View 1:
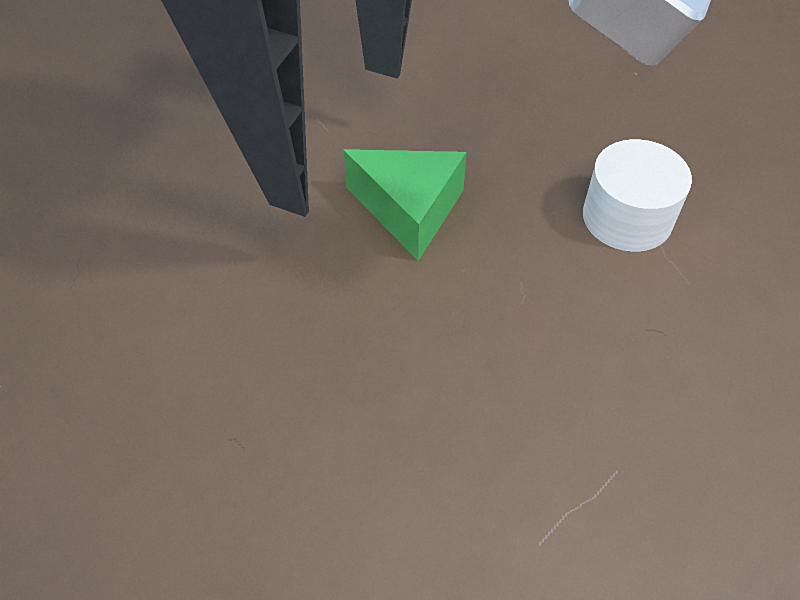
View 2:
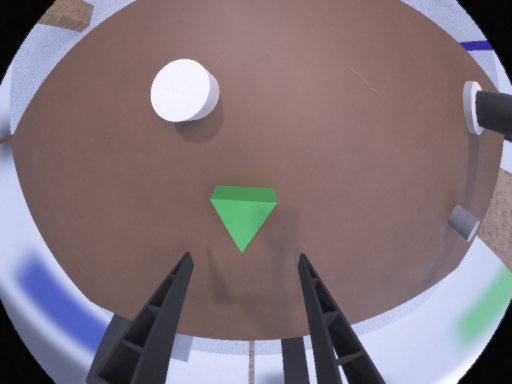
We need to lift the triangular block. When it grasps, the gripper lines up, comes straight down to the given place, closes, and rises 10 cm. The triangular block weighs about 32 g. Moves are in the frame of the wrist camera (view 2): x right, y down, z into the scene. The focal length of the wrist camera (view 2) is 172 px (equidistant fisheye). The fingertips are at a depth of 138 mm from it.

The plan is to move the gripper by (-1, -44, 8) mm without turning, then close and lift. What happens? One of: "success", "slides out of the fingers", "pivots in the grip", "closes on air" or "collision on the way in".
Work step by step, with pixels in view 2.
Open fingertips: (191, 209) and (297, 209)
Their height above the table: 13 mm
Way in: clear.
The fingers overlap it by 14 mm from their tips.
Width at the pads: 44 mm
Once gripped, the pads press on it about 25° from head-on.
Weight: about 32 g
Center of mass: (243, 212), 2 mm horizontally from the middle of where it's gripped
The pads can hold that.
Answer: success

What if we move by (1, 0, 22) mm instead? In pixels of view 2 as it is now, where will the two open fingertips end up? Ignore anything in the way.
(200, 251) and (294, 252)

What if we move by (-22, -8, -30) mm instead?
(152, 259) and (278, 268)

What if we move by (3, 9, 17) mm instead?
(201, 261) and (297, 262)

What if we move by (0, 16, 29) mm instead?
(202, 262) and (291, 263)
